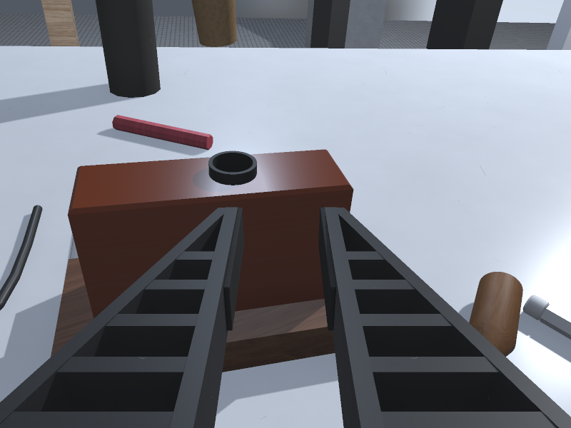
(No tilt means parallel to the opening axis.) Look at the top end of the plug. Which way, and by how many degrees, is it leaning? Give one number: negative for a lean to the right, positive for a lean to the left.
+5°
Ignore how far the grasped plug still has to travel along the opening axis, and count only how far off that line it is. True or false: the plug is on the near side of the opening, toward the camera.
False
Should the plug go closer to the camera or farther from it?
Closer
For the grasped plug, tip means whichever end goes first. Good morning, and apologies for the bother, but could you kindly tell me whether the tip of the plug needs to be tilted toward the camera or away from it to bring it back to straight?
Toward
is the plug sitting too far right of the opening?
no
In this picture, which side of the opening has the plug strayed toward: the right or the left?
It has strayed toward the left.
